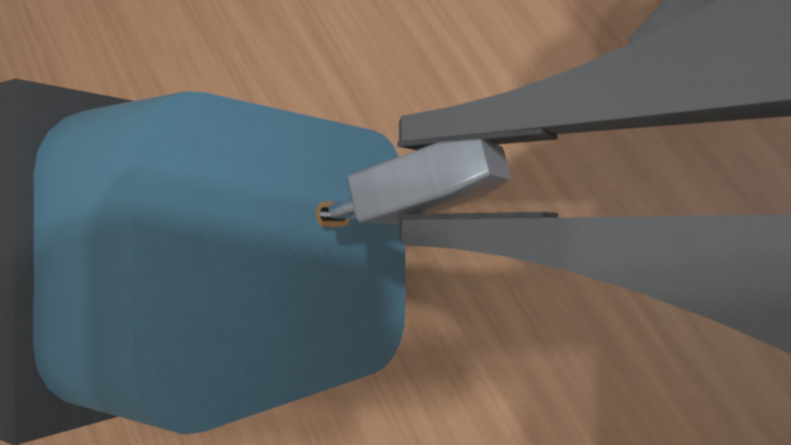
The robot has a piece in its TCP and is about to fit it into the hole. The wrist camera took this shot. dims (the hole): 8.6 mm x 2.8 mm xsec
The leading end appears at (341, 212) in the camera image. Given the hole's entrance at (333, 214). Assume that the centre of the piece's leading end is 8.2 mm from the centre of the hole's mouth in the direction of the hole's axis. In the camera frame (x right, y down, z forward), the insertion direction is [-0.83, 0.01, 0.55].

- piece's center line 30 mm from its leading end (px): (492, 161)
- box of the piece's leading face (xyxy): [327, 205, 354, 219]
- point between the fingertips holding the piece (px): (408, 181)
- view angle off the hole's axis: 51°
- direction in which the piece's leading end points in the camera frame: [-0.84, 0.26, 0.47]

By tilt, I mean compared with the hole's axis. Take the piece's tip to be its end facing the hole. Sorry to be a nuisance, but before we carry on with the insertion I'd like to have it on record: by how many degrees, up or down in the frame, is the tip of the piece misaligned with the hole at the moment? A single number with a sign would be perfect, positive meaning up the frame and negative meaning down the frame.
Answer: -15°

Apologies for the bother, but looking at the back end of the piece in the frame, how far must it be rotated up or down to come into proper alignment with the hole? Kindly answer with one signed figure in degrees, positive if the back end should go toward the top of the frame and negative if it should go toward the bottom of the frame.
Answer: -15°

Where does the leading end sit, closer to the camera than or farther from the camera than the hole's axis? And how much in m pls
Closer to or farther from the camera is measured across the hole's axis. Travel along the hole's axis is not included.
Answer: closer, 0.0079 m

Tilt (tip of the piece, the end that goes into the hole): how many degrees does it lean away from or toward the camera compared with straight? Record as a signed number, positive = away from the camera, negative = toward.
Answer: -5°

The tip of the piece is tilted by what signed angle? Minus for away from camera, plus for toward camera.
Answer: +5°
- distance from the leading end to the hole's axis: 0.0079 m
